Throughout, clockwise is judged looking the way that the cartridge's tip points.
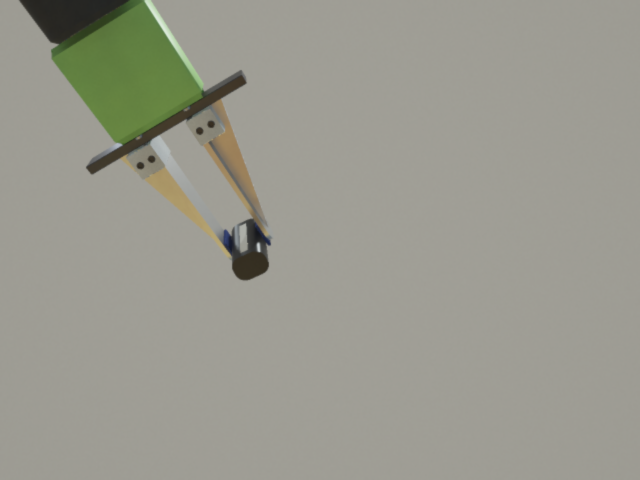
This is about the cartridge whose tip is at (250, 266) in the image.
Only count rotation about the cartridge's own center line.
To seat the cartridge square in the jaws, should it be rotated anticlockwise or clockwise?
clockwise
